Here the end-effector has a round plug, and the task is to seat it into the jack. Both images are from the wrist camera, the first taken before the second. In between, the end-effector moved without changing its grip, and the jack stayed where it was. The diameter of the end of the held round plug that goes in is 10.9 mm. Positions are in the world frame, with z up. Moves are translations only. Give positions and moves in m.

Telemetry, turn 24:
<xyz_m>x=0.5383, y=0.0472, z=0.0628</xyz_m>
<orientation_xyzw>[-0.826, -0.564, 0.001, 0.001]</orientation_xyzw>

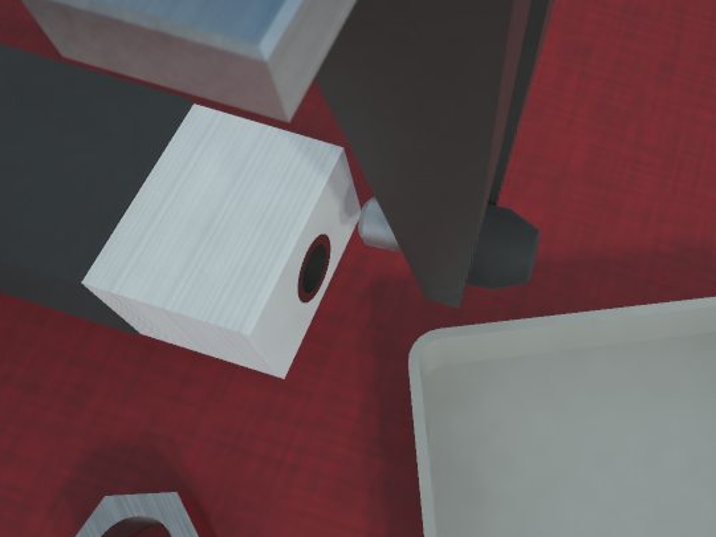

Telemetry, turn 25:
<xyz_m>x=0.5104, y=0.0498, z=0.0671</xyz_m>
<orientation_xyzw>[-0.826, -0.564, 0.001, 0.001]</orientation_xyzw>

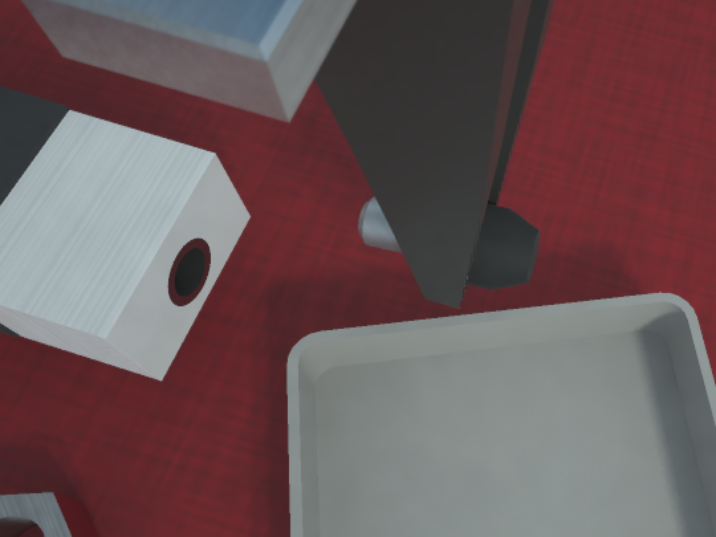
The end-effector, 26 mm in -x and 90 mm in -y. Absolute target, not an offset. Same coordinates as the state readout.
x=0.4844, y=-0.0402, z=0.0671

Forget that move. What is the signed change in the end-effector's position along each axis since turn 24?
x=-0.0279, y=0.0026, z=0.0043

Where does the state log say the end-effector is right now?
x=0.5104, y=0.0498, z=0.0671
